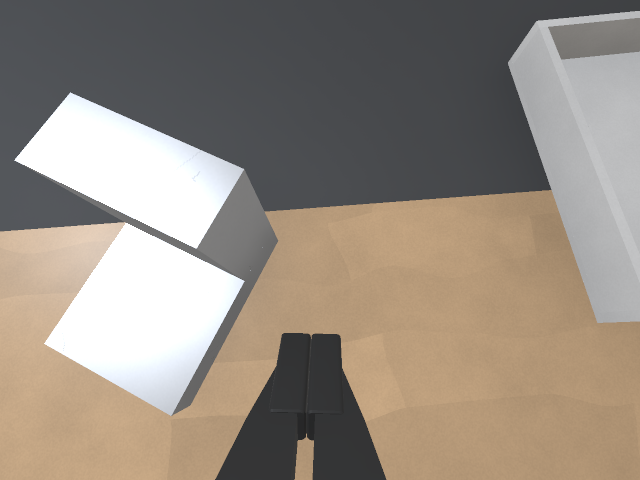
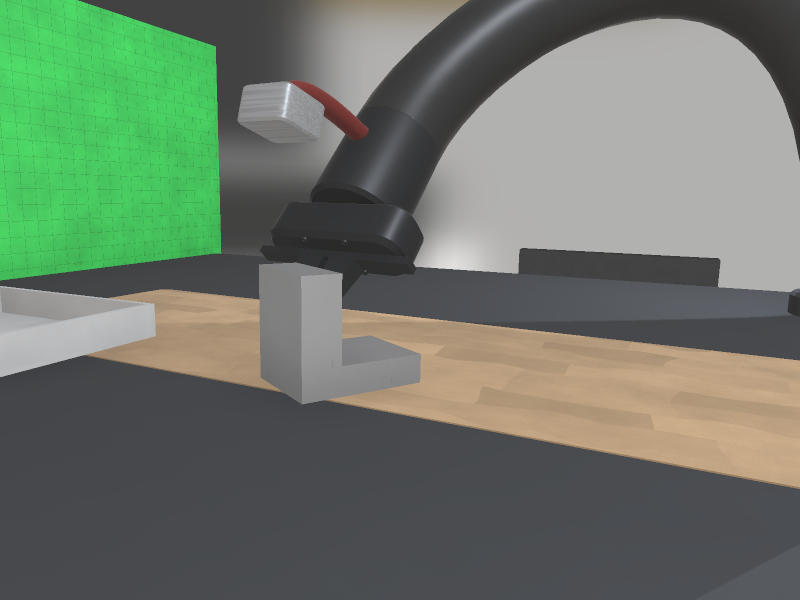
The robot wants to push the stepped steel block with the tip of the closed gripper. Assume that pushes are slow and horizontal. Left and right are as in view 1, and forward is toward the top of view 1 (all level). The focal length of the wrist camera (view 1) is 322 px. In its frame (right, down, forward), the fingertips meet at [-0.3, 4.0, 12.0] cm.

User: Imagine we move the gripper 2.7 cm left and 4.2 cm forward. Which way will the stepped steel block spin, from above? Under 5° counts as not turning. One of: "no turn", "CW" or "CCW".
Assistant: CCW

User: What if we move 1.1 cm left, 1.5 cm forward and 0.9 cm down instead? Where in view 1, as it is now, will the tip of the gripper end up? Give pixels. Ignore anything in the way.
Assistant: [284, 306]
